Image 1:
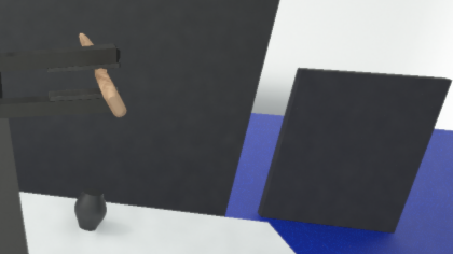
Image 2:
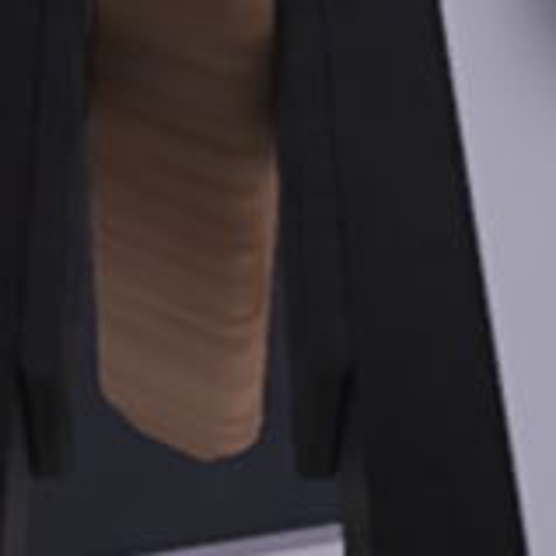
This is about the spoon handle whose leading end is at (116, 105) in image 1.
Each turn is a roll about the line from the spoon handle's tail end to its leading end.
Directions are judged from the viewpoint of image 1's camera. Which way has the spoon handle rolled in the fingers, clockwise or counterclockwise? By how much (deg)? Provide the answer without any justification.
counterclockwise, 27 deg
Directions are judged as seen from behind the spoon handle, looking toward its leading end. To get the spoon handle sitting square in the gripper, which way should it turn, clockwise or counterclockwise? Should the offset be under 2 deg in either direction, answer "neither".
counterclockwise
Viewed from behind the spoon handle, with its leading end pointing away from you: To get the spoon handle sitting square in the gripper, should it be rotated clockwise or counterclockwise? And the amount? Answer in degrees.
counterclockwise, 27 deg
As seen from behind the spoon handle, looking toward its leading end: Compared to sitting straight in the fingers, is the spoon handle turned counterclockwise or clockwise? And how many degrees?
clockwise, 27 deg
